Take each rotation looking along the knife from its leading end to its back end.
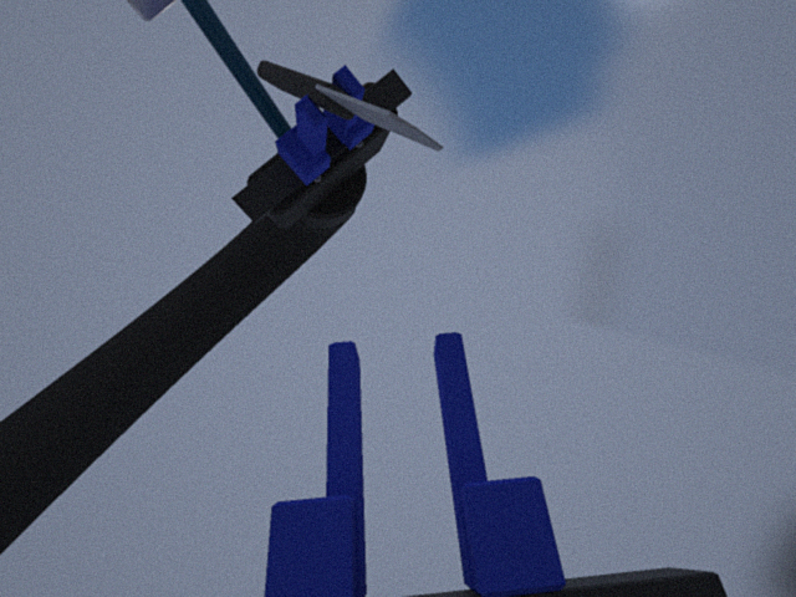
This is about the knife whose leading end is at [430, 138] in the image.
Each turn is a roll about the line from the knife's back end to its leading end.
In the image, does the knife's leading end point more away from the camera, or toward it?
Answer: Toward

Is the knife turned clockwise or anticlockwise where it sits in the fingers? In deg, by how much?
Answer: Anticlockwise, 29°
